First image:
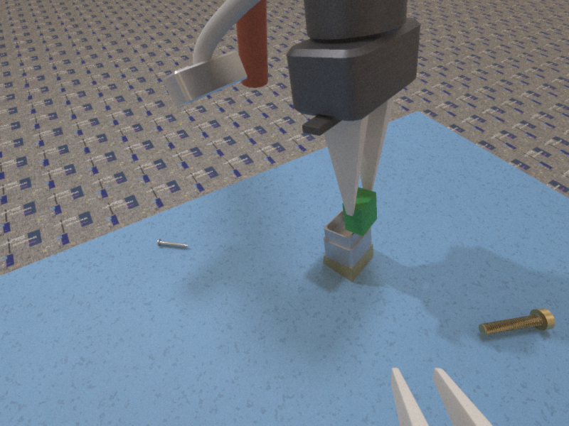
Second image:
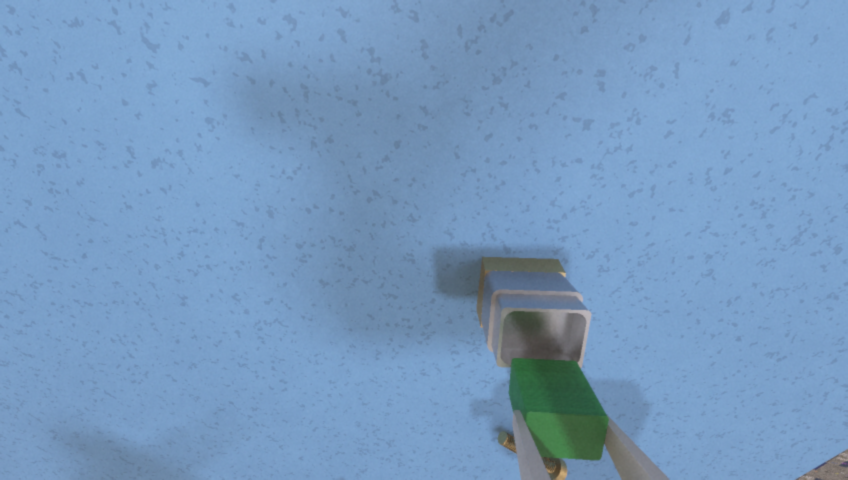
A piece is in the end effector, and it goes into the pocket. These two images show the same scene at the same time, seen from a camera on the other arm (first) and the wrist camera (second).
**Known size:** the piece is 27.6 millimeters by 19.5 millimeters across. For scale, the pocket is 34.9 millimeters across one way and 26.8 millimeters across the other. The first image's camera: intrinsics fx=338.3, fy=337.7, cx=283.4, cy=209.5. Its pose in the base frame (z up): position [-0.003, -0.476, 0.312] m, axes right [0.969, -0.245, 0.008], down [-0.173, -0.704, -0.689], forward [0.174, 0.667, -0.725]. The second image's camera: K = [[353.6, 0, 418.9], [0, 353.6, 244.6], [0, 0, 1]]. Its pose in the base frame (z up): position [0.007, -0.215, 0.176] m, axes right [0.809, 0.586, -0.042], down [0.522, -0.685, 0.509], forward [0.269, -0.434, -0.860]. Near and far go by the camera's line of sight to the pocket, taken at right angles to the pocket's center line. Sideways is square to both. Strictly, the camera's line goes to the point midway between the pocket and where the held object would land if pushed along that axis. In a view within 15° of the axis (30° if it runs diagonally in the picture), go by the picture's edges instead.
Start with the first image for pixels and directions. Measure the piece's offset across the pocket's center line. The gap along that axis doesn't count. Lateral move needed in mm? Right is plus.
-14 mm
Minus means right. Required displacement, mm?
14 mm
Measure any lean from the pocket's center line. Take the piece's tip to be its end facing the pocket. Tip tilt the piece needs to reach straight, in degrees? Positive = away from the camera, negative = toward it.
-2°
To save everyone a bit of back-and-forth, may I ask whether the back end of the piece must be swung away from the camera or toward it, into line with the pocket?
Away
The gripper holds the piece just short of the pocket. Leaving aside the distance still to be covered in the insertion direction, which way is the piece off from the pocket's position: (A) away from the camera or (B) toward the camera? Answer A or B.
B
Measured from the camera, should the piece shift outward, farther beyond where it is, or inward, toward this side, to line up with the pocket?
Outward
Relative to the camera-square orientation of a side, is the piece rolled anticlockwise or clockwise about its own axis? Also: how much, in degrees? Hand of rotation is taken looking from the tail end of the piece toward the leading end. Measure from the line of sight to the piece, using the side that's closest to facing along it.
clockwise, 33°
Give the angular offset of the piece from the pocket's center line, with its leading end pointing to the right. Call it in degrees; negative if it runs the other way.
1
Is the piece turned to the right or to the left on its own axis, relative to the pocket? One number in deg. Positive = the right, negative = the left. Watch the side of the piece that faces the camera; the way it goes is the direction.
1
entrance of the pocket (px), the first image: (346, 222)
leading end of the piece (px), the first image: (361, 224)
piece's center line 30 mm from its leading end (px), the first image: (359, 199)
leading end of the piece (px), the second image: (542, 378)
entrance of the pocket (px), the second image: (542, 339)
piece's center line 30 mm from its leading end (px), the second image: (563, 433)
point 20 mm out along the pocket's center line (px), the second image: (557, 368)
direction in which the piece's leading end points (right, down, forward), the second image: [0.08, -0.29, 0.95]
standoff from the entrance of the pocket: 4 mm
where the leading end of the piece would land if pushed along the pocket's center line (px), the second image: (539, 371)
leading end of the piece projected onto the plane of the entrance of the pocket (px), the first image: (361, 227)
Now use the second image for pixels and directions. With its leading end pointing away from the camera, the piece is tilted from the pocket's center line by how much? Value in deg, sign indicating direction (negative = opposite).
1
